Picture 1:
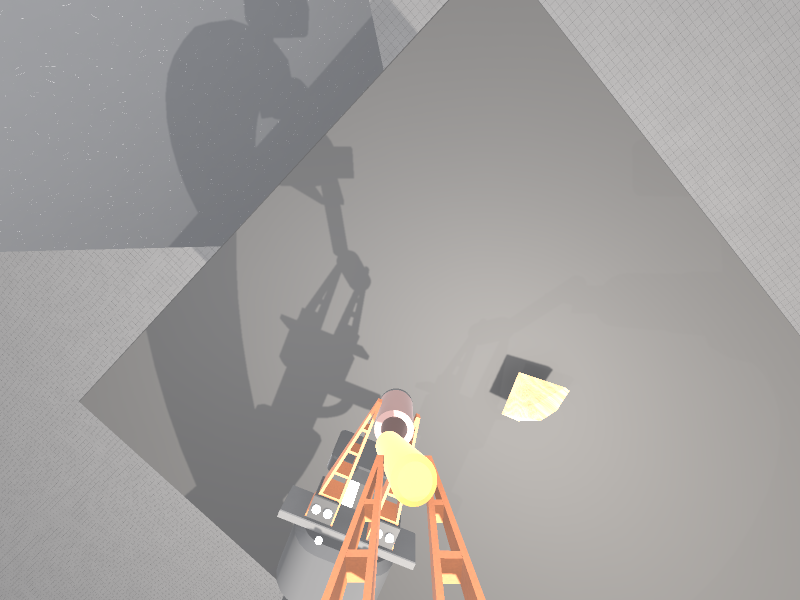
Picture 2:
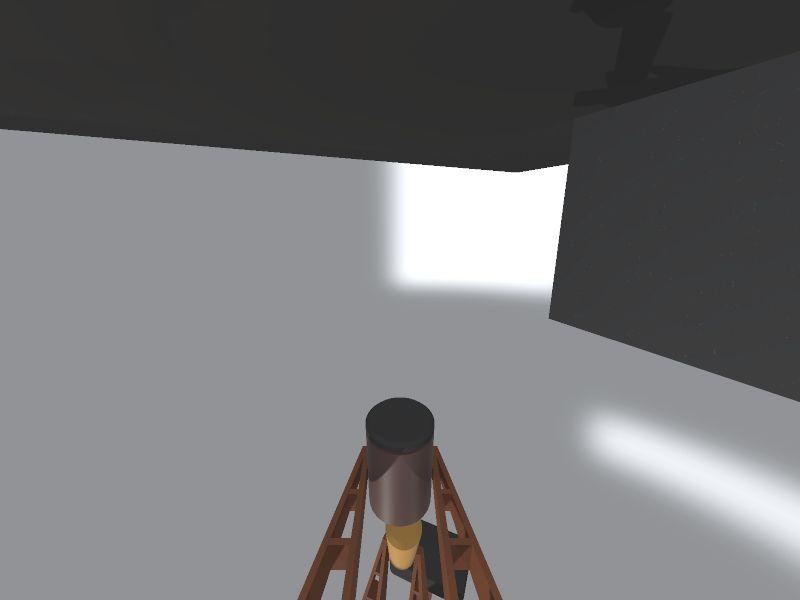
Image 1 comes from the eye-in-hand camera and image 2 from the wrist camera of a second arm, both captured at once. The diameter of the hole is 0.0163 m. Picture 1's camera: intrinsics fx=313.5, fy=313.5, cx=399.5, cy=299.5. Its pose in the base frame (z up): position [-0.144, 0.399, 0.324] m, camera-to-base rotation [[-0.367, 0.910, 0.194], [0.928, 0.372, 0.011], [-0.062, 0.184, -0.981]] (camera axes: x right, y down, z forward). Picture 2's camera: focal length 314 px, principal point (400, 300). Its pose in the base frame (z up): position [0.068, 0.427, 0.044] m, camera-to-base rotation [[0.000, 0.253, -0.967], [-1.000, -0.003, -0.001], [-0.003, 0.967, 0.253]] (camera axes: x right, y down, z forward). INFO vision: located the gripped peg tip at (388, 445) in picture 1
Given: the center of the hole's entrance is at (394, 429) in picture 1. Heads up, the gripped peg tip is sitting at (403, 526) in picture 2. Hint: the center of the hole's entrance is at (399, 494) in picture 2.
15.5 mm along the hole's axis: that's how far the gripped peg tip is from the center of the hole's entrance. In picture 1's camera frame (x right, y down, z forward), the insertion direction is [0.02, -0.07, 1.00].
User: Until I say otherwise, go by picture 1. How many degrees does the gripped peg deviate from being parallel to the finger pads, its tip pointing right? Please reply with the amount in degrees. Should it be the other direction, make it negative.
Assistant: -8

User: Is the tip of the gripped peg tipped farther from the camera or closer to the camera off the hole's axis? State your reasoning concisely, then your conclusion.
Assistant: Tip at (388, 445)
50 mm back along its center line: (401, 461)
If it were straight, that would be at (382, 511)
The difference has a component of 44.3 px closer to the camera
At about 2.33 px/mm, that's 44.3 / 2.33 = 19.0 mm
Its tail end leans asin(19.0 / 50) = 22° that way, so its tip points farther from the camera
Answer: Farther

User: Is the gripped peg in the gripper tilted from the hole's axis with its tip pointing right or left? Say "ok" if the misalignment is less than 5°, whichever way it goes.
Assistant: Left

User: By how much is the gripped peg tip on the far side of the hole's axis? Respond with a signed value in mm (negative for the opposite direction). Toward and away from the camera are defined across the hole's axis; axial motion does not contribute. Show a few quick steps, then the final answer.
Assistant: Tip at (388, 445), hole at (394, 429)
Gap along the axis ≈ 15.5 mm
Pushed straight in, it lands at (390, 431)
Its miss has a component of 2.5 px farther from the camera
Scale that way ≈ 1.58 px/mm
Offset = 2.5 / 1.58 = 1.6 mm
Answer: 1.6

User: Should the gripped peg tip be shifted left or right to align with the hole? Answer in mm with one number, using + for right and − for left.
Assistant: 2.1
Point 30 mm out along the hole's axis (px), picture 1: (391, 457)
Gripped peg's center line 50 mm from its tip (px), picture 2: (402, 545)
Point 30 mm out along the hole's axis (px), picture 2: (399, 543)
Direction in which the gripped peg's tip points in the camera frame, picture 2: [0.00, -0.71, -0.71]
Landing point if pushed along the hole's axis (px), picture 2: (404, 499)

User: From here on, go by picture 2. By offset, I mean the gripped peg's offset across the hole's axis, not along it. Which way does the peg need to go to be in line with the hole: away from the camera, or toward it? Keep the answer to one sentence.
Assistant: It needs to go away from the camera.

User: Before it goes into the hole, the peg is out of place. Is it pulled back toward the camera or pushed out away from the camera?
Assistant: Pulled back
